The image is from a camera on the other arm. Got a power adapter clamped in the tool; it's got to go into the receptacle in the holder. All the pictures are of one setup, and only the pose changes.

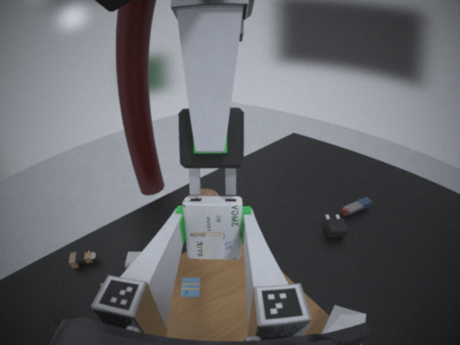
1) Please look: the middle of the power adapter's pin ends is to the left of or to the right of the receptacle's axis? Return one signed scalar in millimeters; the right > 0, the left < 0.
0.0

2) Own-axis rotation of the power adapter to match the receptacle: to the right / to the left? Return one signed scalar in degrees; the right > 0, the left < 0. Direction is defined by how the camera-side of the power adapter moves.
0

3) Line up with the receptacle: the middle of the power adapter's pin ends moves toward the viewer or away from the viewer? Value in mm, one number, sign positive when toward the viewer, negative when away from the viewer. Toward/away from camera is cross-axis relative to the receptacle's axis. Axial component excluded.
0.0

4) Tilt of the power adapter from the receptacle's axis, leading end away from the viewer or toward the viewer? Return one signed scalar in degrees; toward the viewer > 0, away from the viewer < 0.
0
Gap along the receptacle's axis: 3.9 mm

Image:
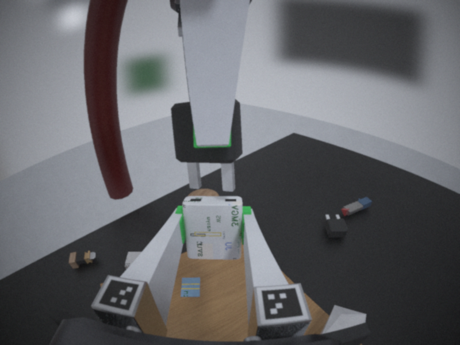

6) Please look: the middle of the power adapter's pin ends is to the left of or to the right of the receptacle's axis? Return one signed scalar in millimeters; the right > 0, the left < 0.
-0.6

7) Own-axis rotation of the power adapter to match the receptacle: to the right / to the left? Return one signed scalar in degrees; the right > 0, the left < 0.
+19

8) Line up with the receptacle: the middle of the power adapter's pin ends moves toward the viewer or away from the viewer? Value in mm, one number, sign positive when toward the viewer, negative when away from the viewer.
-2.7

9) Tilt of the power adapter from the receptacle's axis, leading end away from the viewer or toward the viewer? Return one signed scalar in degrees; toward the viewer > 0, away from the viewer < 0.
-3
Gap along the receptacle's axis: 8.2 mm

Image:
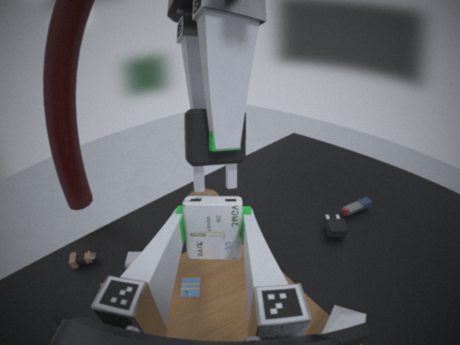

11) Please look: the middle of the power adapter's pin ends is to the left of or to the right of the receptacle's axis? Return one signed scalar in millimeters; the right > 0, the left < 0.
+1.8

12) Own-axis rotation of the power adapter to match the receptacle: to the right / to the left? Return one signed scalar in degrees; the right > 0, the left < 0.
-19

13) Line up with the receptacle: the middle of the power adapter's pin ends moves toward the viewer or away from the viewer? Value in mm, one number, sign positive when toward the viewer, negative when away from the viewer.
+8.8

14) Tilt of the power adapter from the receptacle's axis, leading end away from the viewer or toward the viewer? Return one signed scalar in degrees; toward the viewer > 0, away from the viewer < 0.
0
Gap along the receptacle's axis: 4.0 mm

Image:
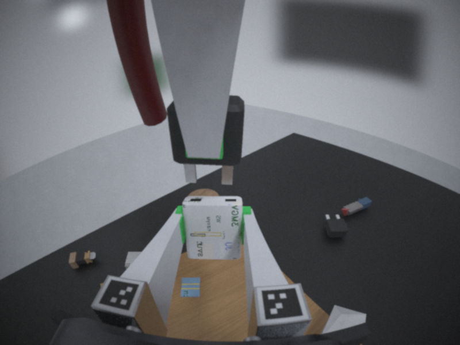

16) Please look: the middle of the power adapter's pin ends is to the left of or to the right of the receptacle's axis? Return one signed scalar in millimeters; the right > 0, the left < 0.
-2.1

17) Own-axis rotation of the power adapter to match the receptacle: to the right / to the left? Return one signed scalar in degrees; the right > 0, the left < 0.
+2

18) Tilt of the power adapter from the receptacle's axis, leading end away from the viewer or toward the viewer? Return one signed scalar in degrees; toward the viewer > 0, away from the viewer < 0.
-24
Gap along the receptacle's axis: 11.8 mm

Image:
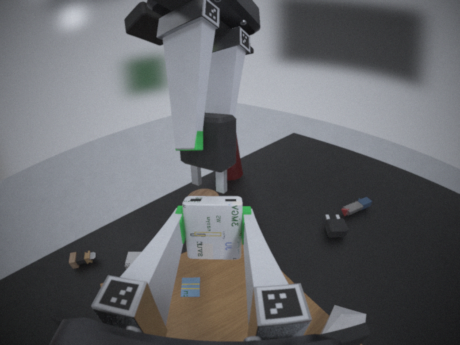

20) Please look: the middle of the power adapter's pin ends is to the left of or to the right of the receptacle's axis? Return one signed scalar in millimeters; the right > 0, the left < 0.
-2.7

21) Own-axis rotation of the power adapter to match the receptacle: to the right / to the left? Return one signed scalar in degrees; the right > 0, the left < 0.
+31

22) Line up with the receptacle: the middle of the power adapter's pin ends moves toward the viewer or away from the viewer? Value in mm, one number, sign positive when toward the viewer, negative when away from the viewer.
+20.6

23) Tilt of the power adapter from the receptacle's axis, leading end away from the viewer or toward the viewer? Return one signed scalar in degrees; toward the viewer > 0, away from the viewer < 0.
-10
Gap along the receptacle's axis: 1.7 mm

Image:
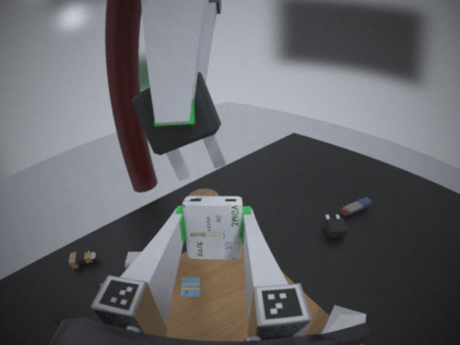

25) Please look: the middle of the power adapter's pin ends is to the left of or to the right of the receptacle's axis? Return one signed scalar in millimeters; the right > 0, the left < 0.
-5.7

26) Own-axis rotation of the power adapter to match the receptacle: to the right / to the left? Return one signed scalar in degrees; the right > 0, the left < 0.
+6

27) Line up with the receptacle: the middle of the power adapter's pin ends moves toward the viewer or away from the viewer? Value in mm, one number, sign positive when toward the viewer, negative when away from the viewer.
-12.2

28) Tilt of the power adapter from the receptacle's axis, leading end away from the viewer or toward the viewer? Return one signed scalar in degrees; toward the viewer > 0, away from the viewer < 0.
-4
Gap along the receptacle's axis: 20.9 mm

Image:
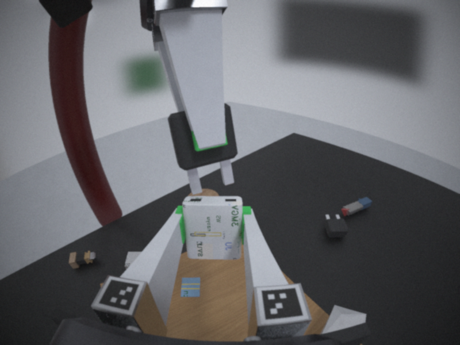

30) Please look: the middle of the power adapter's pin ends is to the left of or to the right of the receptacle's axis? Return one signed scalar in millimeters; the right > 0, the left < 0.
+0.2

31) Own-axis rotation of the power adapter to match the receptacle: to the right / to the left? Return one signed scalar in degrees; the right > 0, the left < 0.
-20

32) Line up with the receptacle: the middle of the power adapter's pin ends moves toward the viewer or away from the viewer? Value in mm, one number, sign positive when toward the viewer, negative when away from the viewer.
+7.6

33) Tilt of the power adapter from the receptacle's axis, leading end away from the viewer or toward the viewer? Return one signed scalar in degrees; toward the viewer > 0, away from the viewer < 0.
-4
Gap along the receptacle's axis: 5.5 mm

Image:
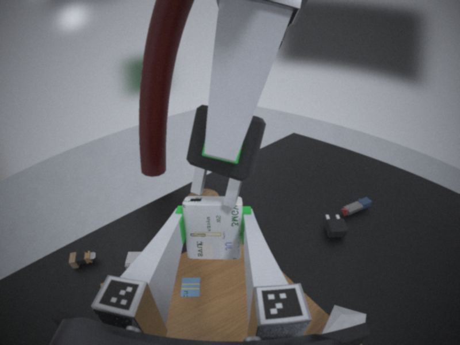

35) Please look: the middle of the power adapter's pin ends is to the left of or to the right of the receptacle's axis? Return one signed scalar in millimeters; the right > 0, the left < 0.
-0.4

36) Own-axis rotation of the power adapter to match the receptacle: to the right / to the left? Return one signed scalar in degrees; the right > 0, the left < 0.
+21

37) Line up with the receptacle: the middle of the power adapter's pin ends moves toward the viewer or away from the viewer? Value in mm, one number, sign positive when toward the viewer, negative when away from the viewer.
-7.2

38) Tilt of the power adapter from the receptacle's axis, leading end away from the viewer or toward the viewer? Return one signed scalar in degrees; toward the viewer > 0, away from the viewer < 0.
-2
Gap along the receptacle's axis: 3.2 mm
